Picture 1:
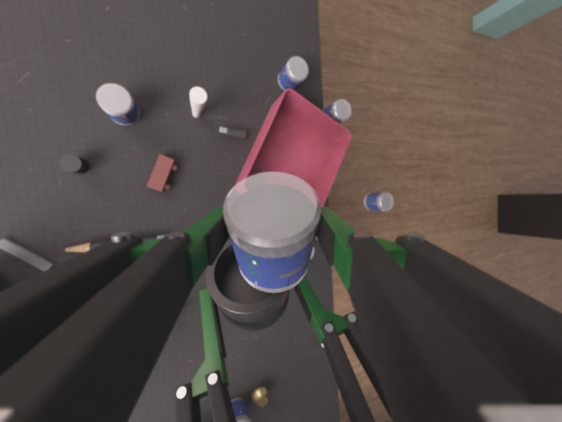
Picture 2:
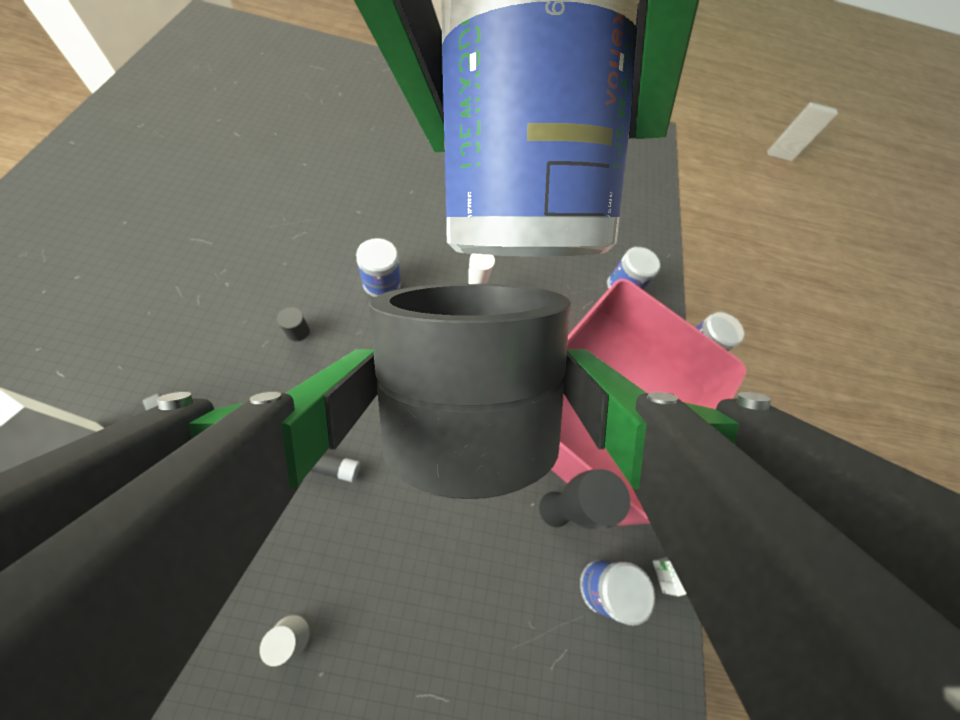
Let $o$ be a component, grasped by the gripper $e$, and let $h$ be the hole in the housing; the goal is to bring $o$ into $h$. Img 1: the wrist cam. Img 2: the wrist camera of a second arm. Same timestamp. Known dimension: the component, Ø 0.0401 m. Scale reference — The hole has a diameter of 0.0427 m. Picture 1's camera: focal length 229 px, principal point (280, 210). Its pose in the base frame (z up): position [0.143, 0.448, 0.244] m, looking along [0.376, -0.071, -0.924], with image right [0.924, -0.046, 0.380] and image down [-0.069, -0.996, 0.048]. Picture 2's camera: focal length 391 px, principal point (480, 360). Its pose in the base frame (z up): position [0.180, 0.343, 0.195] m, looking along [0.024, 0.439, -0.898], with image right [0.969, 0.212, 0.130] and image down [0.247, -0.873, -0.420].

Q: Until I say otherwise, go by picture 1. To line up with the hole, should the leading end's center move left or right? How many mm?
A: left, 15 mm

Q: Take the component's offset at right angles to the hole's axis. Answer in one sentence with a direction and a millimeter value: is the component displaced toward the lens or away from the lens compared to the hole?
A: It is displaced 3 mm toward the lens.
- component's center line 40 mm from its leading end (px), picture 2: (537, 53)
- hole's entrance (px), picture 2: (470, 297)
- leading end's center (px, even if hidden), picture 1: (274, 259)
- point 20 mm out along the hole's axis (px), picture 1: (245, 252)
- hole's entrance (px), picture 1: (248, 268)
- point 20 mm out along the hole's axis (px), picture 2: (469, 218)
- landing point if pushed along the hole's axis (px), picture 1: (274, 268)
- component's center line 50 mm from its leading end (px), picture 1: (272, 202)
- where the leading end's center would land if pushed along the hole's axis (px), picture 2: (527, 301)
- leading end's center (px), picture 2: (529, 250)
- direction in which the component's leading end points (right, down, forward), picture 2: [0.00, 0.94, 0.33]
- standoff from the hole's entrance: 13 mm
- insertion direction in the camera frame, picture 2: [0.00, 0.94, 0.33]

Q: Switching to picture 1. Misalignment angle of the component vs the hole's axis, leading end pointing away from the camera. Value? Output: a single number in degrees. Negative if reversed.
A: 0.0
